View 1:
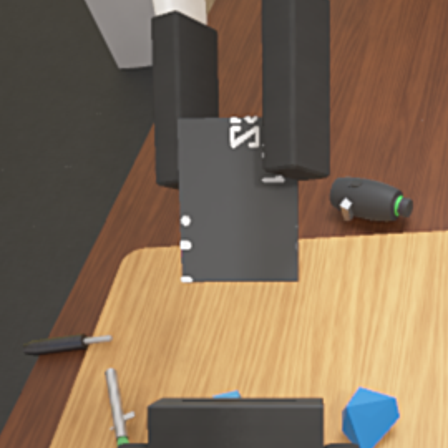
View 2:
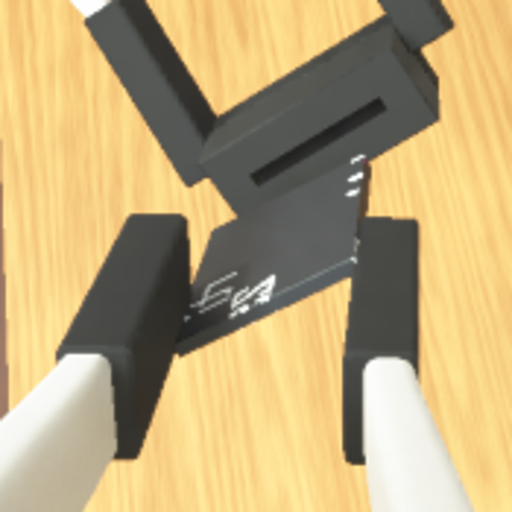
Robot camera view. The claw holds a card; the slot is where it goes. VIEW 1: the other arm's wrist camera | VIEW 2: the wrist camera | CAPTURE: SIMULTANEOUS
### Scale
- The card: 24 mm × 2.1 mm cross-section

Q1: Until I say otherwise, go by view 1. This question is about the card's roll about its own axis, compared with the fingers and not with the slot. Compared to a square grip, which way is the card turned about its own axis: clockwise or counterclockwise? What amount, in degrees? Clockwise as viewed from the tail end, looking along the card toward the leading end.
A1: counterclockwise, 28.7°

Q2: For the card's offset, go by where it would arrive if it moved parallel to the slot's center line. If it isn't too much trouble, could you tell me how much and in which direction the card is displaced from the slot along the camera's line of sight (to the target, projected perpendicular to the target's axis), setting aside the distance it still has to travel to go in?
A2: 2.0 mm toward the camera

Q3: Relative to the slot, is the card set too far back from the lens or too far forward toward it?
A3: Too far forward toward the lens, 2.0 mm.

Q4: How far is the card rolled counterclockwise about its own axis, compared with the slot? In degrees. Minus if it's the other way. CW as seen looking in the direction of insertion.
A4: -4.3

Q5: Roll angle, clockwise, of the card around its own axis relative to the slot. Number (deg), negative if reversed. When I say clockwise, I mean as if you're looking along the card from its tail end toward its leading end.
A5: +4.3

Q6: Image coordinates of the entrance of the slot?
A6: x=239, y=400

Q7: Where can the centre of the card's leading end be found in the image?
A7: x=240, y=282

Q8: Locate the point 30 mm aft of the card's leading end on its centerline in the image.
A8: x=238, y=129

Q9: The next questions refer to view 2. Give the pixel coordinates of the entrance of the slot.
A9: x=317, y=142

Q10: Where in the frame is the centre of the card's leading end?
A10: x=291, y=198

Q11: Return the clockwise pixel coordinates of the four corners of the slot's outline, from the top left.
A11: x=248, y=174, x=379, y=96, x=388, y=109, x=257, y=187

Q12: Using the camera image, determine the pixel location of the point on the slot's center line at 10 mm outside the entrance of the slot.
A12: x=312, y=166

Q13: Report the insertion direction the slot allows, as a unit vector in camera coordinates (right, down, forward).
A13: [0.01, -0.36, 0.93]

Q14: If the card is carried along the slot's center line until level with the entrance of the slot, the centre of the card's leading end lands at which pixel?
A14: x=306, y=135

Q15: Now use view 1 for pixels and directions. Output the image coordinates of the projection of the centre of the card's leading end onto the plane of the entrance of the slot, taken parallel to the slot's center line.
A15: x=242, y=402

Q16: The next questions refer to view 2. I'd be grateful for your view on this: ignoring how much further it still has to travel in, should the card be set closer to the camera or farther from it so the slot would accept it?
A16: farther

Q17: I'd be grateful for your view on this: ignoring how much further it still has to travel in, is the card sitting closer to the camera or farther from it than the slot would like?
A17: closer
